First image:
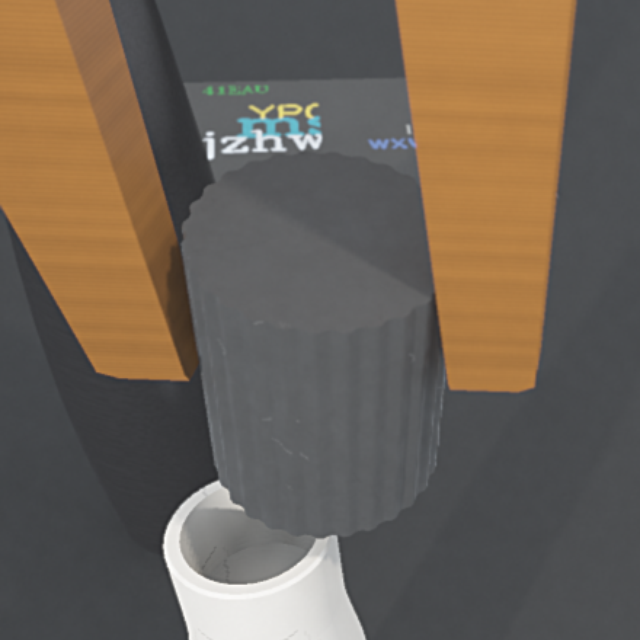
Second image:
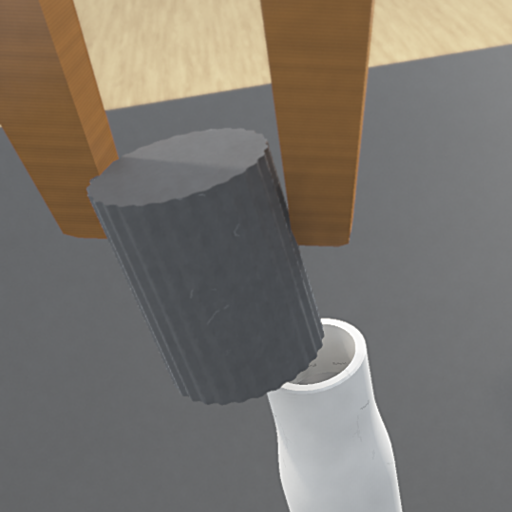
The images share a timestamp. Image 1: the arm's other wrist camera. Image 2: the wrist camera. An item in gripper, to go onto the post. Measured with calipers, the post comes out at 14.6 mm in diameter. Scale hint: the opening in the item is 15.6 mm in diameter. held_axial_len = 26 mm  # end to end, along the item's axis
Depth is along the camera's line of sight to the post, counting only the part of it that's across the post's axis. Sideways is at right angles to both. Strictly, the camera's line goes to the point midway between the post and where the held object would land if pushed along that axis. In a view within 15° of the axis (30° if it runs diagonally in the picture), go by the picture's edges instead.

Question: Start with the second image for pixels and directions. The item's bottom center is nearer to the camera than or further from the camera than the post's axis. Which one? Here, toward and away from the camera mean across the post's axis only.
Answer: Nearer
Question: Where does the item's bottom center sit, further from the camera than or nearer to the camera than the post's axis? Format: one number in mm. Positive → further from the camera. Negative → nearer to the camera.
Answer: -3
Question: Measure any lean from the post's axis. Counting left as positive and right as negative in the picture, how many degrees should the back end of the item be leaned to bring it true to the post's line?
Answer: -4°
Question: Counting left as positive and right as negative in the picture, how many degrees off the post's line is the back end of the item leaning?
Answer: 4°
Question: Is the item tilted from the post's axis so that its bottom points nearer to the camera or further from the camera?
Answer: Nearer
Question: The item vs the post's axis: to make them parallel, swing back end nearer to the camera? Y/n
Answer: Yes
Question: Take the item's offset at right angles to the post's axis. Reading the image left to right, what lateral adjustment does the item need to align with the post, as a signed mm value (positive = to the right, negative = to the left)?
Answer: +8 mm
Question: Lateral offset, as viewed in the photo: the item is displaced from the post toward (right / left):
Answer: Left
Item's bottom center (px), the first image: [329, 447]
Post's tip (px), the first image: [250, 530]
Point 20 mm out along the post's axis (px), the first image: [214, 373]
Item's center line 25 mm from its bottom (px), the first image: [325, 250]
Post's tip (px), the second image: [312, 352]
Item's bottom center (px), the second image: [249, 350]
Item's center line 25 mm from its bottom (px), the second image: [184, 175]
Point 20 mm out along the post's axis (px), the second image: [286, 234]
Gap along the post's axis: 6 mm
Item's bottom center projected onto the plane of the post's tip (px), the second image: [259, 383]
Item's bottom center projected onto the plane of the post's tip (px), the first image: [334, 490]
